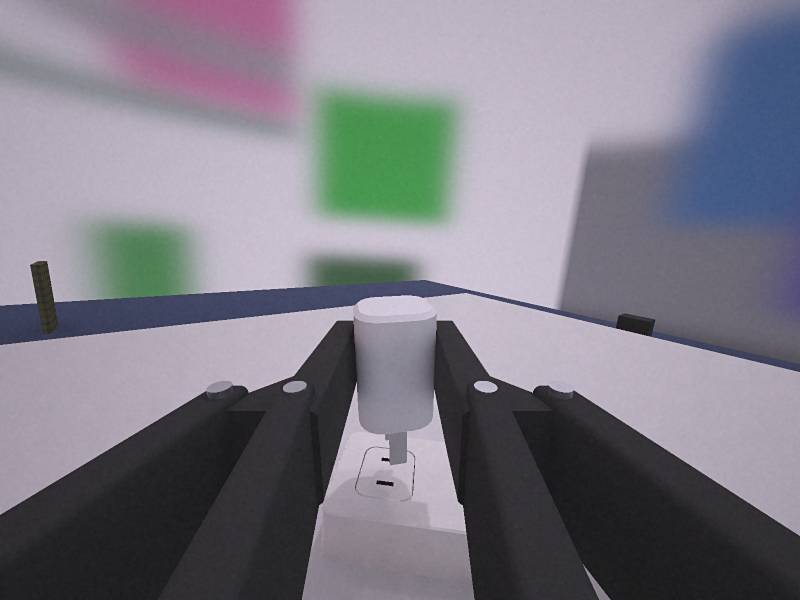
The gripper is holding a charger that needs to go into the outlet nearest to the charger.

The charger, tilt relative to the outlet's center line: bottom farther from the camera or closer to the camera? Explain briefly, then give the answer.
If it were straight, the charger would be seen about 52° from end-on
It's seen about 46° from end-on
Its tail end leans 52 - 46 = 6° closer to the camera, so its bottom points farther from the camera
So: Farther
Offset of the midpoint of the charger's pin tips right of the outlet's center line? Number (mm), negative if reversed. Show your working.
Bottom at (395, 450), outlet at (387, 471)
Gap along the axis ≈ 11.6 mm
Pushed straight in, it lands at (393, 475)
Its miss has a component of 6.5 px right
Scale that way ≈ 2.46 px/mm
Offset = 6.5 / 2.46 = 2.6 mm
So: 2.6
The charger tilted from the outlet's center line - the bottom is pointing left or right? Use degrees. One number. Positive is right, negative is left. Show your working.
Bottom at (395, 450)
50 mm back along its center line: (394, 334)
If it were straight, that would be at (404, 329)
The difference has a component of 9.4 px left
At about 2.83 px/mm, that's 9.4 / 2.83 = 3.3 mm
Its tail end leans asin(3.3 / 50) = 4° that way, so its bottom points right
So: 4
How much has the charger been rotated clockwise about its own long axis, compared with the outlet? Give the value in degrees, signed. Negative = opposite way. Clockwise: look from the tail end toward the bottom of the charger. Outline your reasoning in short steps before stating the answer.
Across its bottom, its midline runs from (387, 451) to (403, 449)
Matched to the outlet, that would run from (387, 449) to (403, 451)
So it's rolled about 16° counterclockwise
So: -16
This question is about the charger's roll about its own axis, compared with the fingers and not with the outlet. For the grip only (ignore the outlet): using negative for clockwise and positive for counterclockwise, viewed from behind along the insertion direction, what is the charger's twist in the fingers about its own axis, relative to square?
10°
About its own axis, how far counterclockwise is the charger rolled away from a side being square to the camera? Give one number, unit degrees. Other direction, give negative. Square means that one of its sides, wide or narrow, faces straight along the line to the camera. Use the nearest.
9
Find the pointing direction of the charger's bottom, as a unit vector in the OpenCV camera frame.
[0.00, 0.95, 0.30]
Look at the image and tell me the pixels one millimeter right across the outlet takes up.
2.4
